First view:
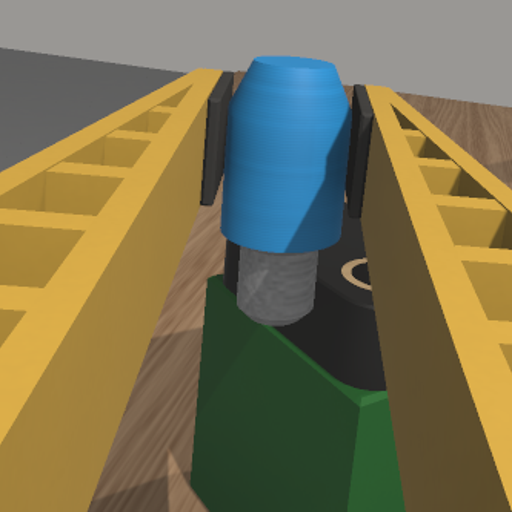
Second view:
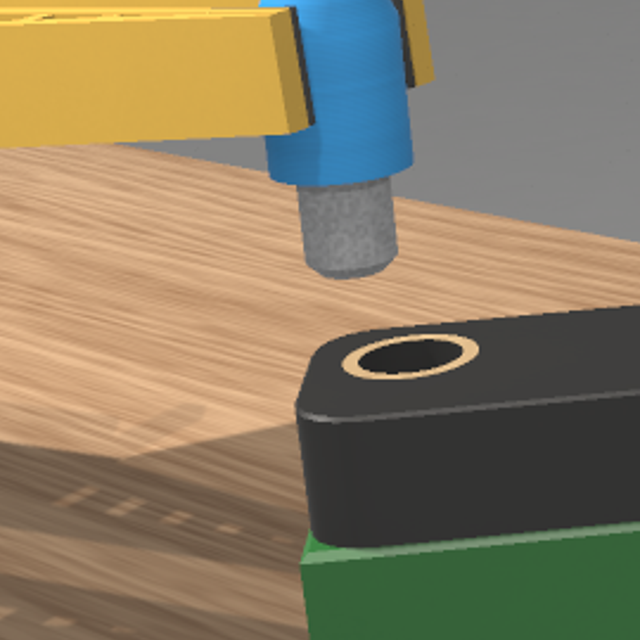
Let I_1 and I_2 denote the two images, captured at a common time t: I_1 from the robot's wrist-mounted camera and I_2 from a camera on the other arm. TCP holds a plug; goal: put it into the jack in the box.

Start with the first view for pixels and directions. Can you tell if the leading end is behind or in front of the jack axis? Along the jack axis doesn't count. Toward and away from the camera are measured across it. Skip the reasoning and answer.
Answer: In front
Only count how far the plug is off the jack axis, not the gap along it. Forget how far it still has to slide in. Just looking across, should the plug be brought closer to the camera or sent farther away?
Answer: farther away
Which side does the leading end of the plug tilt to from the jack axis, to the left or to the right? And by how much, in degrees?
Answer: Right, 1 deg
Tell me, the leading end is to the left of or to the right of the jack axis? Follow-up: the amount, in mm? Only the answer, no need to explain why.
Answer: Left, 18.2 mm
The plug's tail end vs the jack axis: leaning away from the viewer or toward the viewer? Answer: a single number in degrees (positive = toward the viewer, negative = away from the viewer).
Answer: 0
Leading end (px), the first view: (274, 313)
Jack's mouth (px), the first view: (383, 274)
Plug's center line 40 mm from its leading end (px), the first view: (294, 66)
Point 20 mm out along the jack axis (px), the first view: (396, 176)
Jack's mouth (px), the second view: (410, 356)
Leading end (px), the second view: (353, 270)
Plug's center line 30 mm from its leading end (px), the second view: (328, 48)
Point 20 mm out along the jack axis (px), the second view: (391, 198)
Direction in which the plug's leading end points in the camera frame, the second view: [0.06, 0.97, 0.25]
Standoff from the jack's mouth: 2.6 mm
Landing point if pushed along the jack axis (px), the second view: (355, 289)
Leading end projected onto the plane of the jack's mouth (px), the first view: (272, 328)
